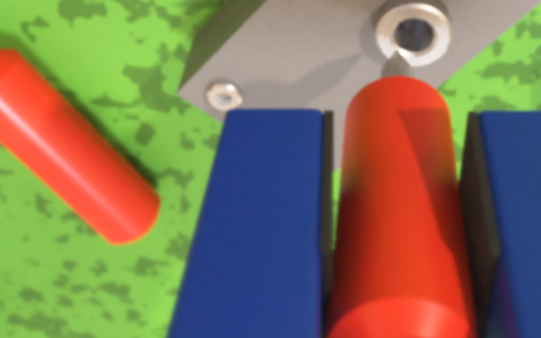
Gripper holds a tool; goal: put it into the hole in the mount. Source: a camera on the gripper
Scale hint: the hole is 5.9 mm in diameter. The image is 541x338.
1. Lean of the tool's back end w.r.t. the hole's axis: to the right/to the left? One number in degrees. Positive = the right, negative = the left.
1
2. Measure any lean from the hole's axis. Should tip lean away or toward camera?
toward
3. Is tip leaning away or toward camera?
away
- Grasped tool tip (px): (396, 52)
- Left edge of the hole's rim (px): (393, 37)
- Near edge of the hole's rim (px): (413, 20)
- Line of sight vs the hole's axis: 35°
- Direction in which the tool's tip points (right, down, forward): [0.02, -0.49, 0.87]
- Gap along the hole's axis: 3 mm
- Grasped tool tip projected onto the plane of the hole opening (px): (396, 39)
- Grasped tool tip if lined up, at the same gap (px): (413, 50)
